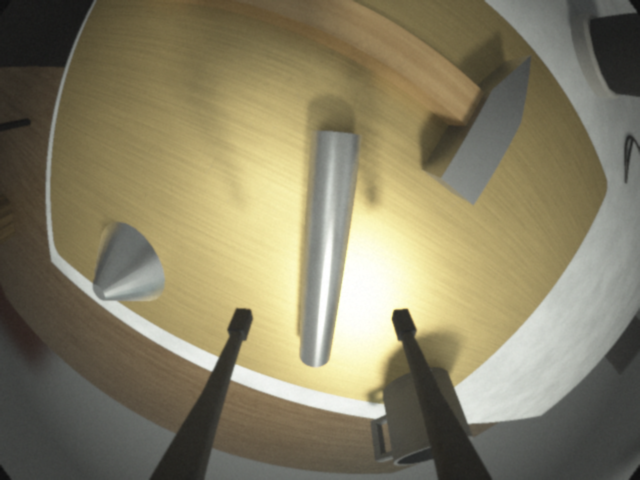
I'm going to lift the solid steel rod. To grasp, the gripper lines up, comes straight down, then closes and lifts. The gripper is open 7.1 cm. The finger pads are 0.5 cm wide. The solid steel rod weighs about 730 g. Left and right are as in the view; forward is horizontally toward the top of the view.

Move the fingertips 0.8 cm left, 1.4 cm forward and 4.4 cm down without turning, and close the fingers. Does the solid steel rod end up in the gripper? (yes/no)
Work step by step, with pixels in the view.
Open fingertips: (253, 250) and (365, 251)
Their height above the table: 1.0 cm
Way in: clear.
The fingers overlap it by 1.7 cm from their tips.
Width at the pads: 2.6 cm
Once gripped, the pads press on it head-on.
Weight: about 730 g
Center of mass: (323, 272), 1.3 cm horizontally from the middle of where it's gripped
The pads can hold that.
Answer: yes

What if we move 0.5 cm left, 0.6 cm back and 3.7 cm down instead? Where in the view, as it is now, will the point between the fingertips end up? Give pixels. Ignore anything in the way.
(314, 283)

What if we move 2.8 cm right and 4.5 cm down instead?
(364, 269)

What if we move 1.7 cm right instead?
(355, 315)

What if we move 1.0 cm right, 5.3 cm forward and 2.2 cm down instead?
(344, 198)

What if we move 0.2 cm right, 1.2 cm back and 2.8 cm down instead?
(324, 300)

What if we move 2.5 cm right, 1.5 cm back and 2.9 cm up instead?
(376, 378)

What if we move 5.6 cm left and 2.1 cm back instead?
(224, 337)

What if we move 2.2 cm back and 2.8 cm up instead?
(320, 386)
